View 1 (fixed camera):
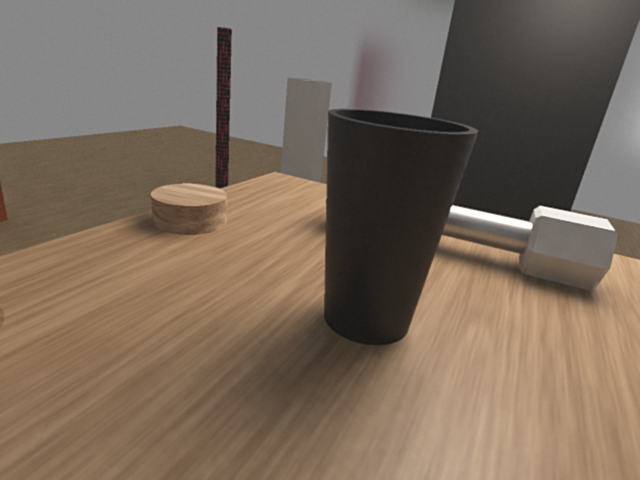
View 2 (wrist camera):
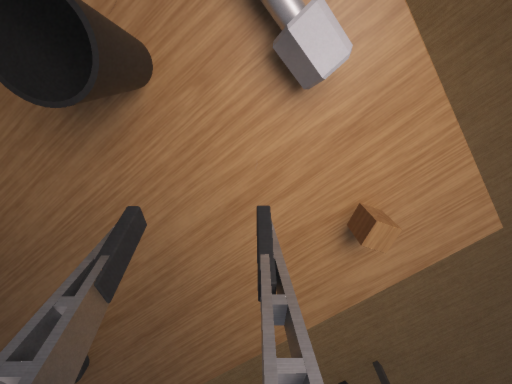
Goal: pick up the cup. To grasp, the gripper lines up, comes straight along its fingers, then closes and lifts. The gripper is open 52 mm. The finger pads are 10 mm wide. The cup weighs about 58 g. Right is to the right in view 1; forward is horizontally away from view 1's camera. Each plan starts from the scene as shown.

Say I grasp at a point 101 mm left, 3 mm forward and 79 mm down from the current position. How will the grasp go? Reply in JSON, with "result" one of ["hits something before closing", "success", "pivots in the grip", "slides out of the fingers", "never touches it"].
{"result": "slides out of the fingers"}

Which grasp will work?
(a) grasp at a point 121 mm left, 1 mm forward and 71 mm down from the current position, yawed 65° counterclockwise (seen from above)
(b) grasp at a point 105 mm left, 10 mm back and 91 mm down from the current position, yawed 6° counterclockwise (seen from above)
(a)

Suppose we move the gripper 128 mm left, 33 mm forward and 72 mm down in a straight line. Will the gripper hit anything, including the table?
Yes

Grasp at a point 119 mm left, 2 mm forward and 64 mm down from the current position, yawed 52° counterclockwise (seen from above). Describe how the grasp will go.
It's held firmly, and lifts cleanly.

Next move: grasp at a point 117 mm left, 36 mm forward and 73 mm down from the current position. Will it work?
No

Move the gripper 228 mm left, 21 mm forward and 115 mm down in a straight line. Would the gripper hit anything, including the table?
Yes

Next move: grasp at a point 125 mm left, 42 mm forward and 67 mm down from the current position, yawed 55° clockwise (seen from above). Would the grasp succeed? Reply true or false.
true

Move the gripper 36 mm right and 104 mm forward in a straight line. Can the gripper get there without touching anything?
Yes

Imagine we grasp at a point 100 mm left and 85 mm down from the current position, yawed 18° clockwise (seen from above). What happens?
A finger catches its edge, and pushes it aside.

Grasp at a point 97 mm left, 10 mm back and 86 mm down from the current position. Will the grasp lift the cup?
No
